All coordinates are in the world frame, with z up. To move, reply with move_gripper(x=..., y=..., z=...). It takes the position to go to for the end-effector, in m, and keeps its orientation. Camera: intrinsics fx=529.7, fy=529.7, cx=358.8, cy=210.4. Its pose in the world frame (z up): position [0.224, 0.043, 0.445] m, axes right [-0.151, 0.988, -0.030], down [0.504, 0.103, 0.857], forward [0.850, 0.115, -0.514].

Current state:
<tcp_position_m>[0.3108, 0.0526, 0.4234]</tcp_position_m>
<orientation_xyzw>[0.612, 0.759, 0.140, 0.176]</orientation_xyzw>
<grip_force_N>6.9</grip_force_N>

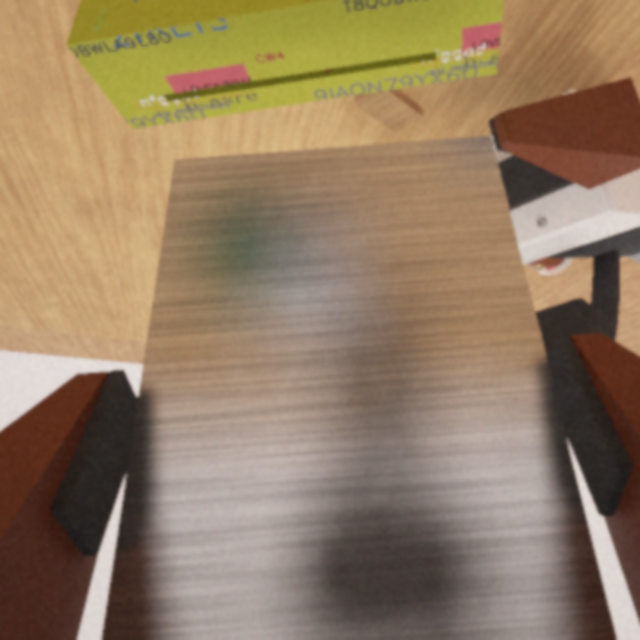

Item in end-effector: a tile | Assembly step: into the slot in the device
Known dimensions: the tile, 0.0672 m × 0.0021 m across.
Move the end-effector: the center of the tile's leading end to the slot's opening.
move_gripper(x=0.3159, y=0.0433, z=0.3989)
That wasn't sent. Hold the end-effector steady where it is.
move_gripper(x=0.3108, y=0.0526, z=0.4234)
